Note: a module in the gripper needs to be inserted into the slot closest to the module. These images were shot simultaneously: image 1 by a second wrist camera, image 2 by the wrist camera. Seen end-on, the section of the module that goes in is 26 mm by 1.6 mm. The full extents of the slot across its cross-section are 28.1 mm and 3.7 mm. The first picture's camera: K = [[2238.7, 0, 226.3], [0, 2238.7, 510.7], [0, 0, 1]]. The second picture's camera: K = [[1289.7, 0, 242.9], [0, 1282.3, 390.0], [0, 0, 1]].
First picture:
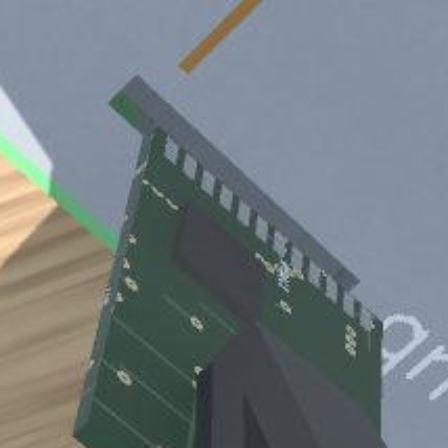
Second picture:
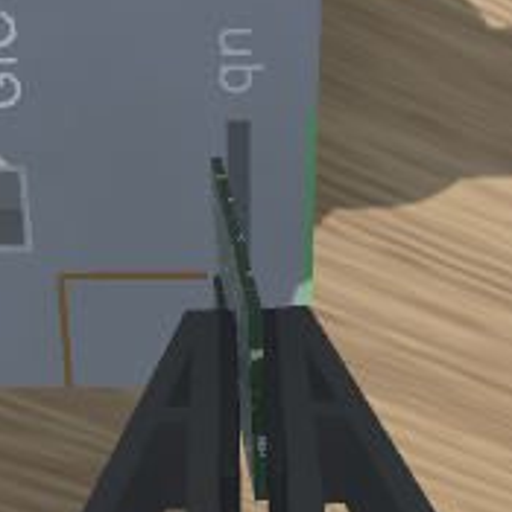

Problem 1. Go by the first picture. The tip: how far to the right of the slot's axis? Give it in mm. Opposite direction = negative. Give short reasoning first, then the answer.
Tip at [265, 230], slot at [236, 194]
Gap along the axis ≈ 13.1 mm
Pushed straight in, it lands at [261, 173]
Its miss has a component of 25.6 px to the right
Scale that way ≈ 11.24 px/mm
Offset = 25.6 / 11.24 = 2.3 mm
=> 2.3

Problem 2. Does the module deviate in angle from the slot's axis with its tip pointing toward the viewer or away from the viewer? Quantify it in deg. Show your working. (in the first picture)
Tip at [265, 230]
10 mm back along its center line: [258, 286]
If it were straight, that would be at [269, 280]
The difference has a component of 6.0 px away from the viewer
At about 11.46 px/mm, that's 6.0 / 11.46 = 0.5 mm
Its back end leans asin(0.5 / 10) = 3° that way, so its tip points toward the viewer
=> 3° toward

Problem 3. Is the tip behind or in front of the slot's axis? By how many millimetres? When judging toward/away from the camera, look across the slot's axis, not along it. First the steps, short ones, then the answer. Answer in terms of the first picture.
The first picture: tip at [265, 230], slot at [236, 194]
The second picture: tip at [219, 241], slot at [238, 208]
Let g be the gap along the axis, d the offset away from the first picture's camera, and s the offset to the right in the first picture
s ≈ 2.3 mm
In the first picture it looks 3.1 mm out along the axis: 0.37 g + 0.93 d - 0.01 s = 3.1
In the second picture it looks 4.7 mm out along the axis: 0.37 g - 0.67 d - 0.64 s = 4.7
Solving: g = 13.2 mm, d = -1.9 mm
=> 1.9 mm in front

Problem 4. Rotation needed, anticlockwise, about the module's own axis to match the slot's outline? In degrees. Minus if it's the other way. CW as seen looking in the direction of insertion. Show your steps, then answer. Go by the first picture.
Across its tip, its midline runs from [149, 130] to [376, 326]
Matched to the slot, that would run from [153, 126] to [372, 330]
So it's rolled about 2° anticlockwise
=> -2

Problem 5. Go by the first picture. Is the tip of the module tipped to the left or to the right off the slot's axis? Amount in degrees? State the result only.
5° right
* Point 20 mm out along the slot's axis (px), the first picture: [241, 287]
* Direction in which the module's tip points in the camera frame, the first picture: [0.07, -0.55, 0.83]
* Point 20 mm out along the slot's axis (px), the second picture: [240, 261]
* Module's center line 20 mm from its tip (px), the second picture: [233, 303]
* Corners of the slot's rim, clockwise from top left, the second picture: [225, 120], [250, 120], [250, 290], [227, 290]
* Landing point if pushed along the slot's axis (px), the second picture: [219, 207]
